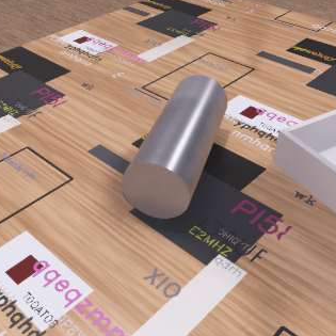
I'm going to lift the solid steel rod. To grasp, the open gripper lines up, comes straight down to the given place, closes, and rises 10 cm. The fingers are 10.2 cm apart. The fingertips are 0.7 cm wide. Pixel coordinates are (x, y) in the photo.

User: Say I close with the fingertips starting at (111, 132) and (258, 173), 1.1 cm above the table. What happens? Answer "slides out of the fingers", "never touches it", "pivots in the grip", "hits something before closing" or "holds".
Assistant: holds
